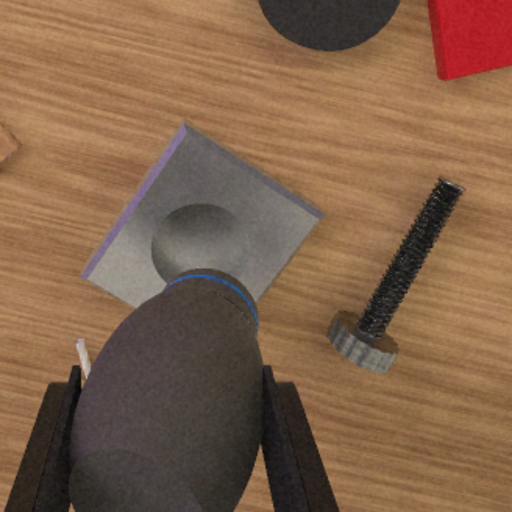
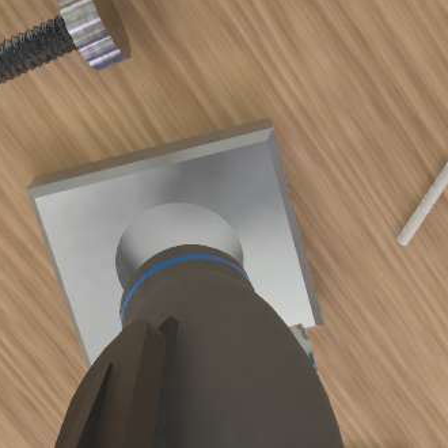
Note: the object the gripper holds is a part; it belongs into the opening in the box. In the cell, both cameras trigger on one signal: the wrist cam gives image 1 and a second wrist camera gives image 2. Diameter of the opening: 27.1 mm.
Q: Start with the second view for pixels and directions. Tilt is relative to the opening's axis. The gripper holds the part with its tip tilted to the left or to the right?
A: The tip is tilted to the left.
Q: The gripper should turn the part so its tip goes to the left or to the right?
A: So the tip goes to the right.
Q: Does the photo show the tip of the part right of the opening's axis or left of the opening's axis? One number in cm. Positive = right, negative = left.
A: 0.17
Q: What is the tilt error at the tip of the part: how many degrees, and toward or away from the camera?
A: 6° toward the camera
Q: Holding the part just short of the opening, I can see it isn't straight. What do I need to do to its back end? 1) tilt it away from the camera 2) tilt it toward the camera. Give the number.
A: 2
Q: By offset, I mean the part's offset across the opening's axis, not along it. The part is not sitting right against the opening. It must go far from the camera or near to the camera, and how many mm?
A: Far from the camera, by 4.9 mm.
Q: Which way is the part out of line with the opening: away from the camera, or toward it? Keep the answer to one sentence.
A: It is out of line toward the camera.
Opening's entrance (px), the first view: (200, 250)
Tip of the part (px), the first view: (210, 308)
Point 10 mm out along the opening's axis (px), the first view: (202, 266)
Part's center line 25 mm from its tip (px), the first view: (185, 376)
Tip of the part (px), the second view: (184, 295)
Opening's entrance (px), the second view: (179, 263)
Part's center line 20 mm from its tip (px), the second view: (206, 371)
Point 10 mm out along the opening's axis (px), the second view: (176, 285)
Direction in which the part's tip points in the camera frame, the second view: [-0.23, -0.35, 0.91]
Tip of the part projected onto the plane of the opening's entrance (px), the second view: (190, 242)
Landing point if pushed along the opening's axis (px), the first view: (205, 267)
